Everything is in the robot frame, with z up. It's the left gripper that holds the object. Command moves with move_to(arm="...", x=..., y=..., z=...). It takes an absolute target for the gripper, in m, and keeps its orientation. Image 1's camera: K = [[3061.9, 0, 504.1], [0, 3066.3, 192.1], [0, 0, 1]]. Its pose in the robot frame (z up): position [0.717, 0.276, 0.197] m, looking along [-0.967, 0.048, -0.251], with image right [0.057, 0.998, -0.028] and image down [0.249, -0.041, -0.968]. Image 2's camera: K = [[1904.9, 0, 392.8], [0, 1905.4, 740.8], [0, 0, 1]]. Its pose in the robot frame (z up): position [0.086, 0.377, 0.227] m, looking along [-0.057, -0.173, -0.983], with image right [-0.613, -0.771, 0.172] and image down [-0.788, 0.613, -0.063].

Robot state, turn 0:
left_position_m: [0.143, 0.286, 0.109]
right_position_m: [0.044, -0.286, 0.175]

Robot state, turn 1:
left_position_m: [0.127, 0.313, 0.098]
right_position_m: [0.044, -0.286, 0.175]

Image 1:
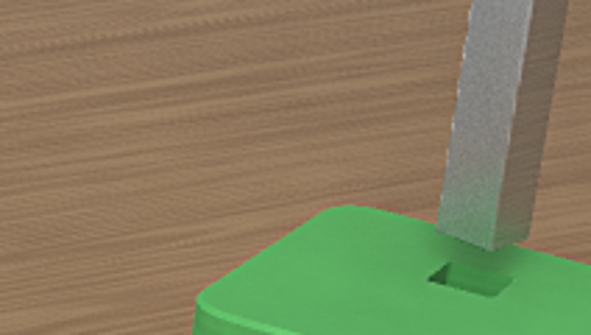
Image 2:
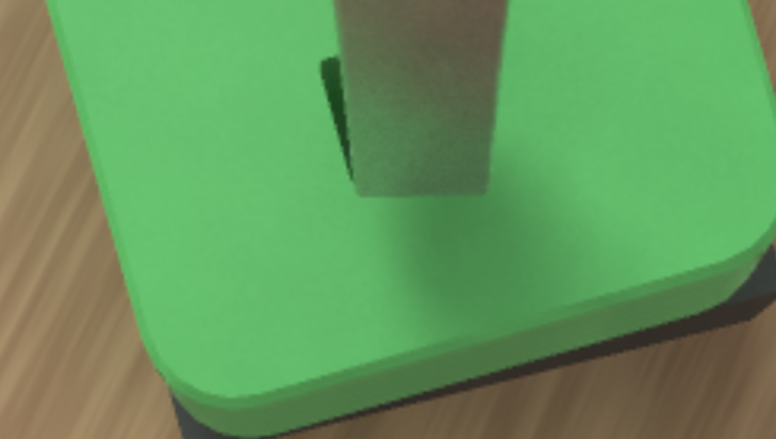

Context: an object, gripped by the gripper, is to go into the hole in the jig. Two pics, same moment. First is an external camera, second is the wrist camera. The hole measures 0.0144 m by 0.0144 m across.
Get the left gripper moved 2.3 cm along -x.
move_to(arm="left", x=0.104, y=0.313, z=0.098)

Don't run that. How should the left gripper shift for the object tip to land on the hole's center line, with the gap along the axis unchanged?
move_to(arm="left", x=0.133, y=0.312, z=0.098)
